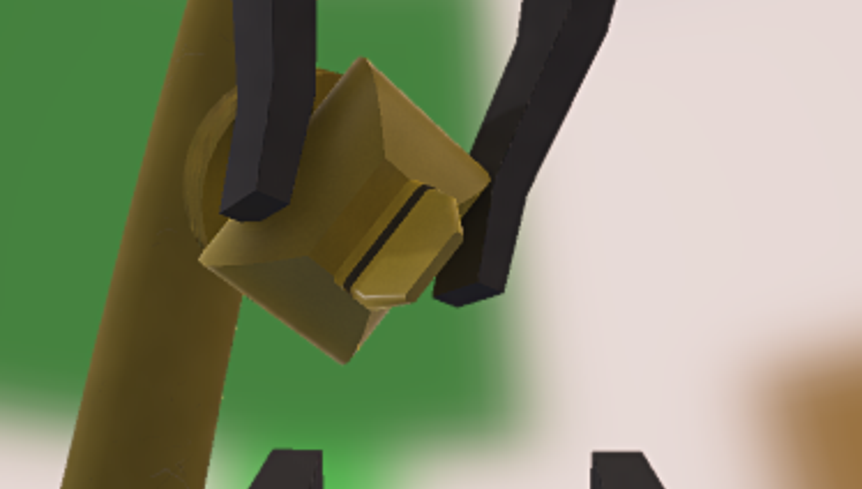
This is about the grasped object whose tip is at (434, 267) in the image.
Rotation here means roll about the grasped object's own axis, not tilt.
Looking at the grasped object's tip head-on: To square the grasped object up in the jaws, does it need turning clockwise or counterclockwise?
counterclockwise

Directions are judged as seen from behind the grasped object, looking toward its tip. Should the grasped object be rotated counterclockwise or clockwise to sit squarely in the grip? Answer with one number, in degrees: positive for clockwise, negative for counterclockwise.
15

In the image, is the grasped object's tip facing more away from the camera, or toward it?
toward

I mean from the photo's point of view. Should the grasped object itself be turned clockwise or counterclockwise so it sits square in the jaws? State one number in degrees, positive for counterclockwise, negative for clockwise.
15
